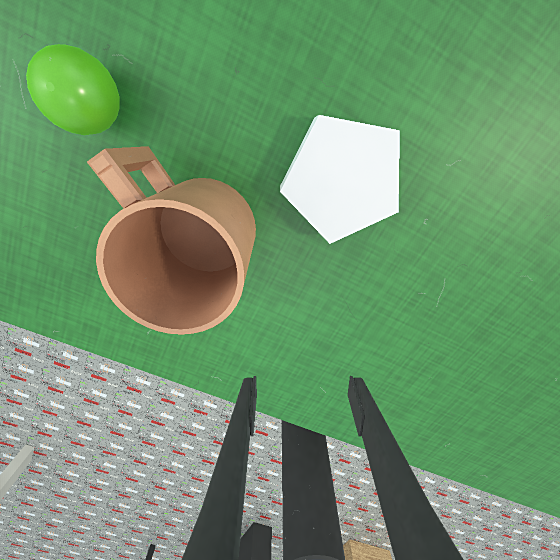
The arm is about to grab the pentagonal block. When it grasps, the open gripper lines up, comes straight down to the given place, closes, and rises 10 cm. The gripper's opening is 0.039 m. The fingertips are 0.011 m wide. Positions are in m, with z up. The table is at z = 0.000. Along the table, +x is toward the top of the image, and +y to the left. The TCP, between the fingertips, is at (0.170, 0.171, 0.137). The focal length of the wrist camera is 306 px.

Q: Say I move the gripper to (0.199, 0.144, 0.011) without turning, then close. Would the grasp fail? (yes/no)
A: yes

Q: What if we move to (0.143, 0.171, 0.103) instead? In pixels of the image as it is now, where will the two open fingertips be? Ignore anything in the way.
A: (262, 378) and (331, 378)

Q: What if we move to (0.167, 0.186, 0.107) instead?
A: (231, 347) and (307, 347)
